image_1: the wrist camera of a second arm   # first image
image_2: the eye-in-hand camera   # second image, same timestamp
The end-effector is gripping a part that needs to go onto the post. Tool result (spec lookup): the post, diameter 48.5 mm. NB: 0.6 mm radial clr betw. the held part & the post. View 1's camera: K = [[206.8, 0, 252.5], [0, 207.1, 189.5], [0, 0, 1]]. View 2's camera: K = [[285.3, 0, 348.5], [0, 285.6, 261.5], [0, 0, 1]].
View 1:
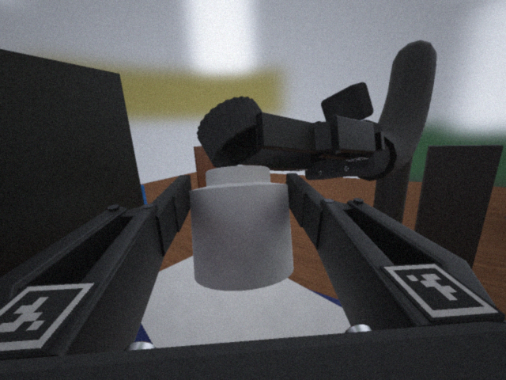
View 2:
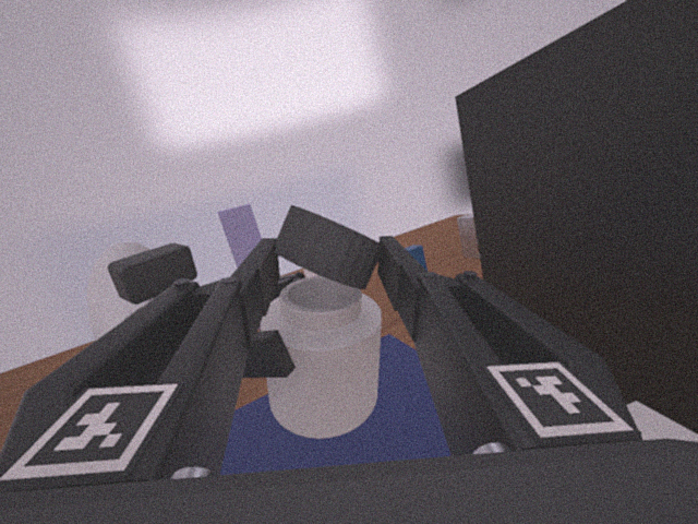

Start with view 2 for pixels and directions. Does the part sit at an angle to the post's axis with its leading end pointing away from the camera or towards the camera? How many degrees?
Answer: Towards, 16°

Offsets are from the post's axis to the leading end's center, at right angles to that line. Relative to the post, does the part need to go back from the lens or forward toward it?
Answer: Back from the lens, 6.6 mm.

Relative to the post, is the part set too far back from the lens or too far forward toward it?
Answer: Too far forward toward the lens, 6.6 mm.

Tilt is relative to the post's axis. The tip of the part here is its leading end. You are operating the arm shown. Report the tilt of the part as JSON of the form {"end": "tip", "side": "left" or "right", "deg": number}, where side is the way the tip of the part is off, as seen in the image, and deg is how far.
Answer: {"end": "tip", "side": "left", "deg": 25}

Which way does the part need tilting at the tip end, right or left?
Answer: Right
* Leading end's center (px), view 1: x=243, y=148
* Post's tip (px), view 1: x=237, y=170
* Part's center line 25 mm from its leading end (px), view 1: x=228, y=124
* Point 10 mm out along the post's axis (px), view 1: x=237, y=157
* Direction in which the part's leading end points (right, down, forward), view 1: [0.51, 0.83, -0.22]
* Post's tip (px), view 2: x=321, y=291
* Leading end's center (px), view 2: x=319, y=268
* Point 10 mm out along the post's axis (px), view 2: x=320, y=276
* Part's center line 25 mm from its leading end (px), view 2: x=337, y=227
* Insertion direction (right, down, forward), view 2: [-0.01, 0.93, 0.36]
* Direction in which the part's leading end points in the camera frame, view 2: [-0.40, 0.92, 0.04]
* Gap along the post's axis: 17.6 mm
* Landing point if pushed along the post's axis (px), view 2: x=320, y=297
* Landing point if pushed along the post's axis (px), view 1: x=245, y=170

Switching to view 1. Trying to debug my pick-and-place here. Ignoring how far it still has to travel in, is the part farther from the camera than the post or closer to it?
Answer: Farther
